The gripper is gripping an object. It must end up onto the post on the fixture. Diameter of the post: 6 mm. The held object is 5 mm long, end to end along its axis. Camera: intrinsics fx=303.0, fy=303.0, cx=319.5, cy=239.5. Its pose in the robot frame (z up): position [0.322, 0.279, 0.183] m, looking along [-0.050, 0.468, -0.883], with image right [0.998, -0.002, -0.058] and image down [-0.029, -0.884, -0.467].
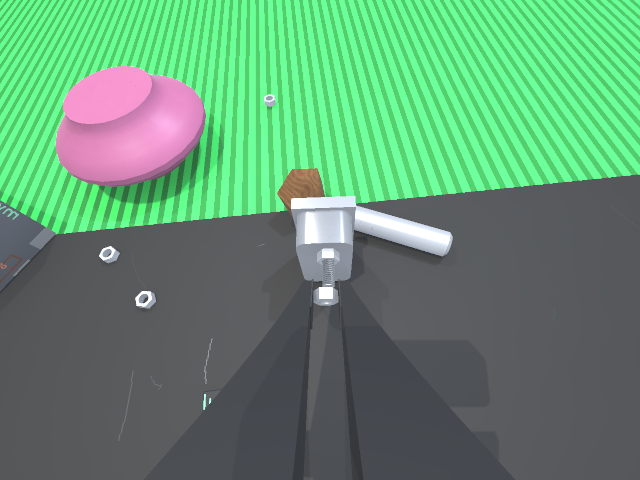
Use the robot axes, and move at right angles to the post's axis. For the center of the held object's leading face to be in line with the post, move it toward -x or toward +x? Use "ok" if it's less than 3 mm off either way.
ok
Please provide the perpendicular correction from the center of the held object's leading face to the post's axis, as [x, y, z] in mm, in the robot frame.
[1.0, 0.0, -10.9]
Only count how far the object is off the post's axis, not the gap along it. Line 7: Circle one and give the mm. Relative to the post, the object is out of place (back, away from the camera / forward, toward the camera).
Forward, toward the camera, 10.9 mm
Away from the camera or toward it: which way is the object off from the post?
toward
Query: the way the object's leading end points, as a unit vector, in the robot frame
[0.00, 1.00, 0.00]
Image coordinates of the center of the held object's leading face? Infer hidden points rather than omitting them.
x=325, y=290
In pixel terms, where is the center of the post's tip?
x=328, y=286
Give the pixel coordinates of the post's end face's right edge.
x=334, y=286
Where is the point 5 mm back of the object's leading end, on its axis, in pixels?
x=325, y=301
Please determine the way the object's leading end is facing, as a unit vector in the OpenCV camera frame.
[0.00, -0.88, 0.47]
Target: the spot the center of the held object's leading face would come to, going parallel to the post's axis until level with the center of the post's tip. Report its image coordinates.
x=325, y=278
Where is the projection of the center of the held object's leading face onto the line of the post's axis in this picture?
x=328, y=298
